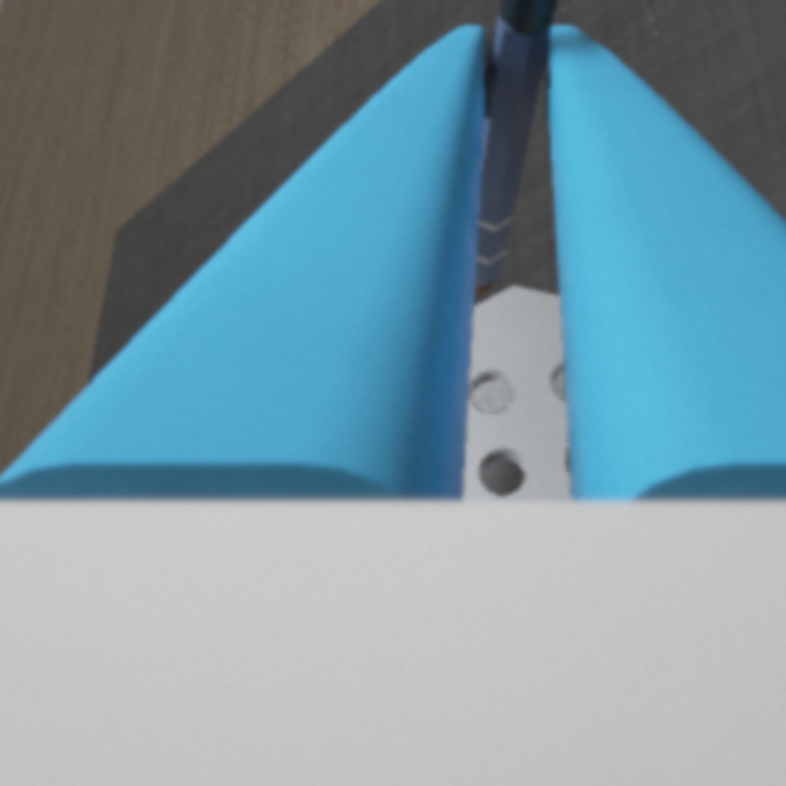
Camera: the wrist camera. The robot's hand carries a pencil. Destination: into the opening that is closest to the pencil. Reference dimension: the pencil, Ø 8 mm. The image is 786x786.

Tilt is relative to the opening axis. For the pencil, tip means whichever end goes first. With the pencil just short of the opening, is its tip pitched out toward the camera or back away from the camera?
Back away from the camera

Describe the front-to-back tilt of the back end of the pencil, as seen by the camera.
Leaning toward the camera

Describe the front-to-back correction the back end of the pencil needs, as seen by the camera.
Leaning away from the camera

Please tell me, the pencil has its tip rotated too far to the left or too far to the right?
Too far to the left.

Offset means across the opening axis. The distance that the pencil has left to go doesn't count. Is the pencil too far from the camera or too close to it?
Too far from the camera, by 3.4 mm.

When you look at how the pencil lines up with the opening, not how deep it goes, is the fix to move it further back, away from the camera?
No

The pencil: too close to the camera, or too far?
Too far

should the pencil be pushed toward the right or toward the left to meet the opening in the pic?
toward the right

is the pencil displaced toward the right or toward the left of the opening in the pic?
toward the left
